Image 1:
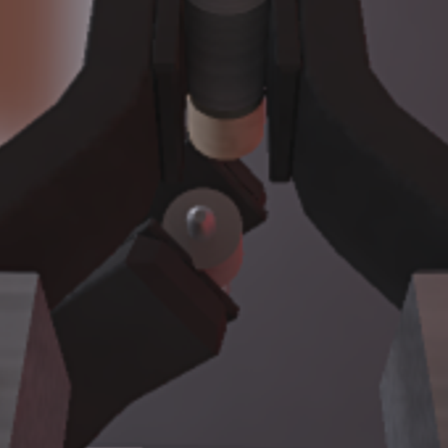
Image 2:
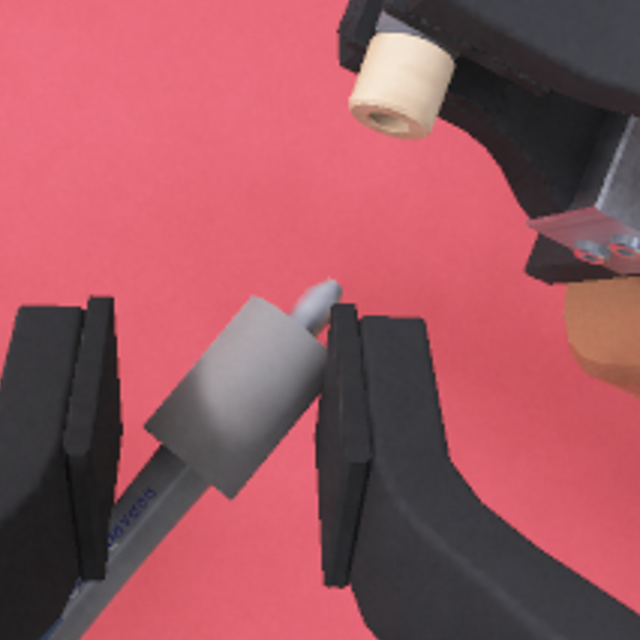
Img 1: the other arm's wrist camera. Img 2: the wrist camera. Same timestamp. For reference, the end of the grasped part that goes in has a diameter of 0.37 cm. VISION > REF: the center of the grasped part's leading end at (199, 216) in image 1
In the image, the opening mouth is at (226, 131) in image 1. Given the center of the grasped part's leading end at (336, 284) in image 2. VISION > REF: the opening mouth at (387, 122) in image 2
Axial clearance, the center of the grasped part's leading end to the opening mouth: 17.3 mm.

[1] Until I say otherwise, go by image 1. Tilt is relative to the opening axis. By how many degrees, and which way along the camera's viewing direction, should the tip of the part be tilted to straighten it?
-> 20° away from the camera
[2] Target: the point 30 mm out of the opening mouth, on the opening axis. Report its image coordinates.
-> (225, 272)
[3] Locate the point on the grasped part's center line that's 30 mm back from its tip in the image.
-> (209, 264)
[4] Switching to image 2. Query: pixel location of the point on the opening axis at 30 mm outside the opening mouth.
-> (283, 410)
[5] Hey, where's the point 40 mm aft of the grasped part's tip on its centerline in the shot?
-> (59, 616)
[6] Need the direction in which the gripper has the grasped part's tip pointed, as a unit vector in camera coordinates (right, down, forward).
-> [0.64, -0.77, 0.09]
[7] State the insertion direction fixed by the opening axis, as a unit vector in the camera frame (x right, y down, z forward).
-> [0.34, -0.94, 0.03]
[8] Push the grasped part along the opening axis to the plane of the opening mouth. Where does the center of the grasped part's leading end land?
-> (398, 113)
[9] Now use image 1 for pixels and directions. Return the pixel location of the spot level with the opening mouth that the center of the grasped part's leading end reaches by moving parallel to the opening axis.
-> (197, 129)
